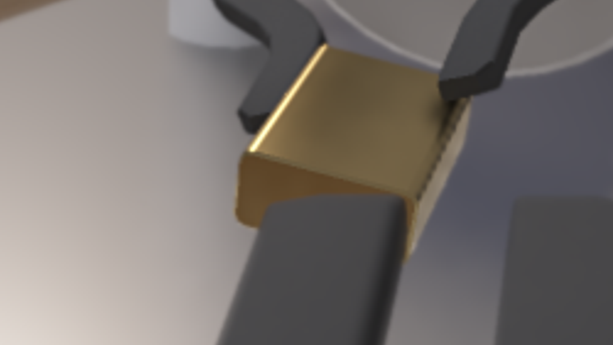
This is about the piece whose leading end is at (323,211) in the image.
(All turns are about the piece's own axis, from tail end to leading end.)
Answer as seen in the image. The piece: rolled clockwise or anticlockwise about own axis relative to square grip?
Clockwise
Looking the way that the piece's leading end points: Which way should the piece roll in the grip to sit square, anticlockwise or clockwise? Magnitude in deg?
Clockwise, 27°
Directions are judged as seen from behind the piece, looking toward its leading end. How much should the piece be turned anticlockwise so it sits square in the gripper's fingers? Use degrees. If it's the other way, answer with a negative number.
-27
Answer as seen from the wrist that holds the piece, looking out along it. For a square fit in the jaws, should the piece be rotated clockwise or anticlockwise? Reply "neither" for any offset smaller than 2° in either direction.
Clockwise
